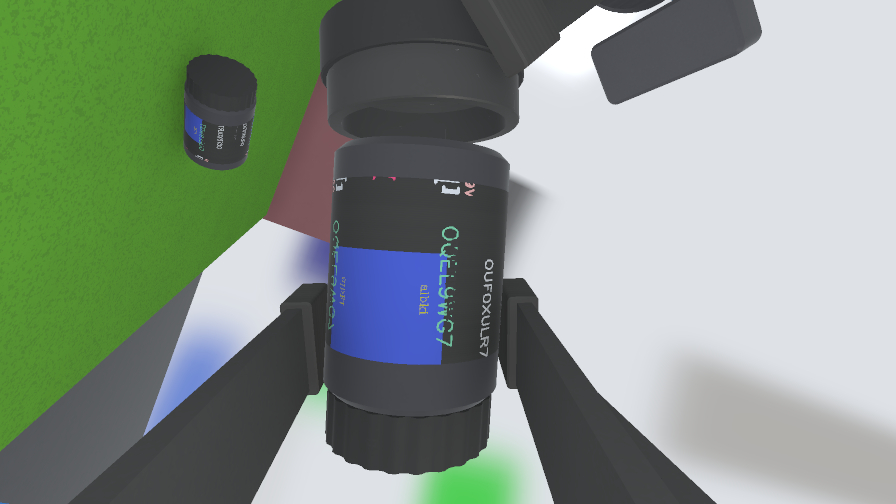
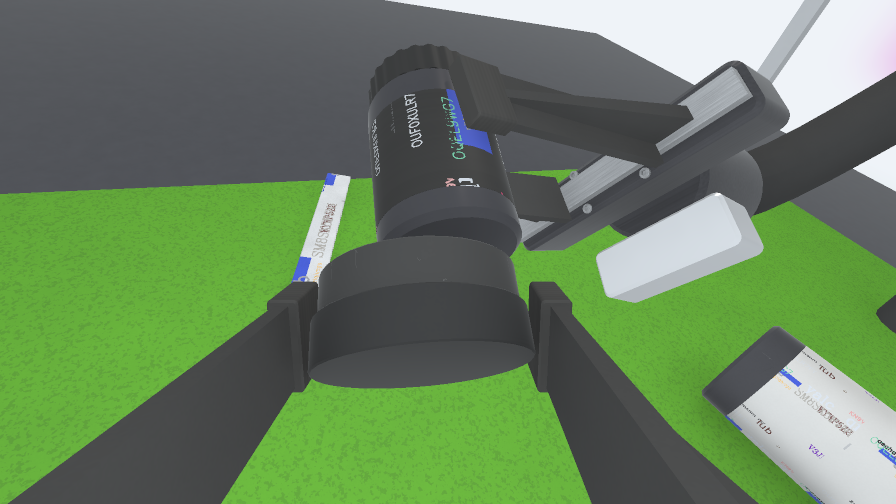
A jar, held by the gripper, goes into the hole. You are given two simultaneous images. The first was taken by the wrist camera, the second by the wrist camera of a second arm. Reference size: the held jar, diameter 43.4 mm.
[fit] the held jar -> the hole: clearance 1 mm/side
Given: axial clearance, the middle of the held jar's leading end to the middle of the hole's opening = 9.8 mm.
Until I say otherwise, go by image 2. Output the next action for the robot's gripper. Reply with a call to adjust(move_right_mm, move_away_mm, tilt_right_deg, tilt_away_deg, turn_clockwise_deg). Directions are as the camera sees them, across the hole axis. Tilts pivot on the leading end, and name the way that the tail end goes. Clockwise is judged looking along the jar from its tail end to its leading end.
adjust(-10.1, -6.7, 3, -3, 0)
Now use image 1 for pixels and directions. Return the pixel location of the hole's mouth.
(424, 127)
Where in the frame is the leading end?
(424, 154)
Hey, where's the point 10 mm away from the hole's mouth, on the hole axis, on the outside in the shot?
(425, 163)
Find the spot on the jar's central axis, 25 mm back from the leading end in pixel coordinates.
(418, 253)
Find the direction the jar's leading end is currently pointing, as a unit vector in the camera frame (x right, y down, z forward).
[0.06, -1.00, -0.03]
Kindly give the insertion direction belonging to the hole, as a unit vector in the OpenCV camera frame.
[-0.02, -1.00, -0.02]
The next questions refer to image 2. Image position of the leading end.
(452, 254)
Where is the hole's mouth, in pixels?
(418, 280)
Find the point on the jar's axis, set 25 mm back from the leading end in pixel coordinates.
(440, 188)
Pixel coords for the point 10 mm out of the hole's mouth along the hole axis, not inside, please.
(416, 247)
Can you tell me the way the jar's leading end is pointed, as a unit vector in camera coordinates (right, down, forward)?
[0.15, 0.86, -0.49]
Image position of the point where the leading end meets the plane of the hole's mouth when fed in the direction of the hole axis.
(455, 285)
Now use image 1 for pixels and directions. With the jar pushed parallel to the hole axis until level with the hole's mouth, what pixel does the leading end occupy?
(423, 114)
